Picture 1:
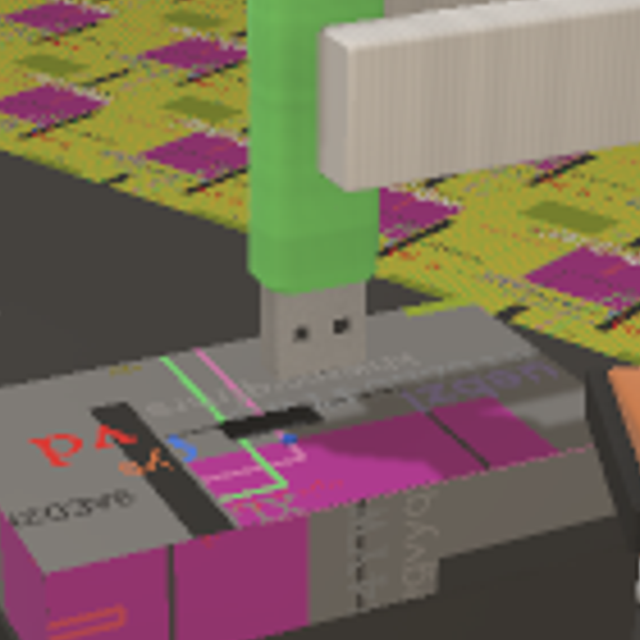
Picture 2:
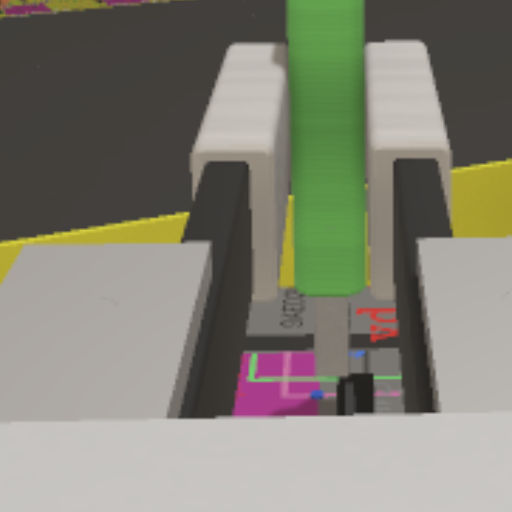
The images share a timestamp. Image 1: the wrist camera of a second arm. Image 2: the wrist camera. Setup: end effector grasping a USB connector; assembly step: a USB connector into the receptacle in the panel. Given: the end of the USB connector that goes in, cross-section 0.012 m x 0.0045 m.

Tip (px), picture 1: [313, 365]
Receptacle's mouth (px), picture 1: [269, 422]
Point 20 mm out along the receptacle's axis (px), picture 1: [269, 273]
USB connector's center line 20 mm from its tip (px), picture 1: [314, 210]
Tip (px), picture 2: [332, 357]
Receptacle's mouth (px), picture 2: [355, 395]
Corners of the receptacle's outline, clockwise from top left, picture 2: [337, 373], [373, 373], [375, 418], [336, 419]
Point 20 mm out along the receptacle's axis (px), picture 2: [353, 263]
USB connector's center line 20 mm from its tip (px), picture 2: [329, 219]
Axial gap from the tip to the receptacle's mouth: 8.2 mm
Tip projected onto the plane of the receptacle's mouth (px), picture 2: [333, 411]
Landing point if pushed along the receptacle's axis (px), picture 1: [312, 425]
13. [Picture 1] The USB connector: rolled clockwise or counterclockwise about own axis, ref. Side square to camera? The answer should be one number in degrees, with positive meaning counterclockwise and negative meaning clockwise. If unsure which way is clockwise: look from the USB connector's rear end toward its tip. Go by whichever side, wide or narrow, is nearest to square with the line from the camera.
26
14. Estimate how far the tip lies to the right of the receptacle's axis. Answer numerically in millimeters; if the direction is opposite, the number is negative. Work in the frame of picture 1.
5.3
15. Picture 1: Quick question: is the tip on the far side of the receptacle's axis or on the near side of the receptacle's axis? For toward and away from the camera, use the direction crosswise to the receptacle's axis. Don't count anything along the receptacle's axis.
Near side
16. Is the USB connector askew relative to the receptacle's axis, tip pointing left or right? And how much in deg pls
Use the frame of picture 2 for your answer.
0°
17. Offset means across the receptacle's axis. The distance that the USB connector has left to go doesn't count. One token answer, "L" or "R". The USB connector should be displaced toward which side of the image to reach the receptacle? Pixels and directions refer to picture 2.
R
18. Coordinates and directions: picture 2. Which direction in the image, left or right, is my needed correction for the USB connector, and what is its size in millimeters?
Right, 3.1 mm
